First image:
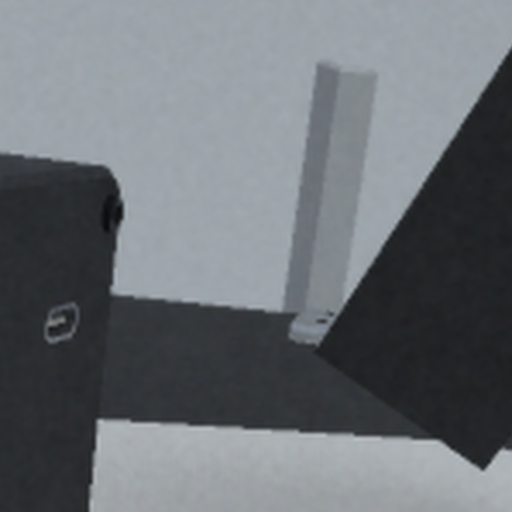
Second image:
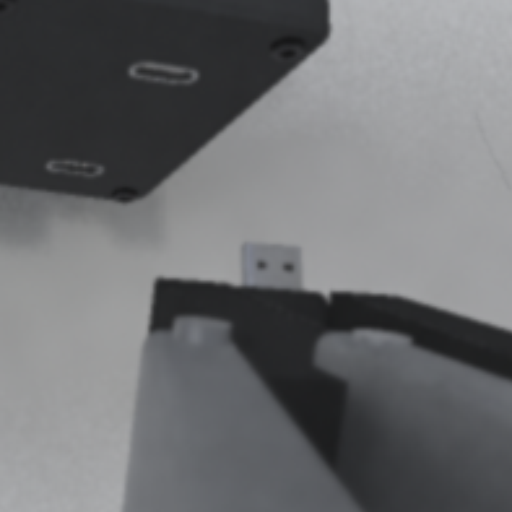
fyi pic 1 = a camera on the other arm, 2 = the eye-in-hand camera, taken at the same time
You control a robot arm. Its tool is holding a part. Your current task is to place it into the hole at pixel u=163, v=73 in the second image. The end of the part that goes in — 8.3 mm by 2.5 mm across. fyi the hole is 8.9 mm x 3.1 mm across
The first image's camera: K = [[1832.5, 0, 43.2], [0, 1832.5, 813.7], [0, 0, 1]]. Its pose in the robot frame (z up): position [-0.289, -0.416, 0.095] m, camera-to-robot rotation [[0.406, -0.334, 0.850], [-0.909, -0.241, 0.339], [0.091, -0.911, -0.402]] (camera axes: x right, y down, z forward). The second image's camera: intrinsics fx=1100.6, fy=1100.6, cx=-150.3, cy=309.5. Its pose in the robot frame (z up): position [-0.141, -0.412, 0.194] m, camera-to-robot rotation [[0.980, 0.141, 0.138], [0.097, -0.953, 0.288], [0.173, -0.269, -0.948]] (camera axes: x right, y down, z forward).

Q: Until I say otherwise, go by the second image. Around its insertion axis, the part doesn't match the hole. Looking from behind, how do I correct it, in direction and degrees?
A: Clockwise by 8°

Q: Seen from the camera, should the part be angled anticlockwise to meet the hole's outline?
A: No

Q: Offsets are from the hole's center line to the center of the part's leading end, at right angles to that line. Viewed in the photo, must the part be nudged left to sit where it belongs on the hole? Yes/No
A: Yes

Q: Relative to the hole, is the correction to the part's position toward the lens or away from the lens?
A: Toward the lens

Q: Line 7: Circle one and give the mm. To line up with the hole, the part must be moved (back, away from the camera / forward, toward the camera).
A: Forward, toward the camera, 5.1 mm
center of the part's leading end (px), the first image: (298, 323)
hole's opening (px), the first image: (61, 322)
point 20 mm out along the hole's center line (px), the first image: (218, 347)
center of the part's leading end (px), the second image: (270, 246)
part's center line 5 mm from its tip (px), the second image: (272, 280)
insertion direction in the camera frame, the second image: [0.07, -0.96, 0.28]
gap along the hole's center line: 25.5 mm
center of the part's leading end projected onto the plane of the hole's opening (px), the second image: (264, 81)
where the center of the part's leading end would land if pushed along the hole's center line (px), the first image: (105, 294)
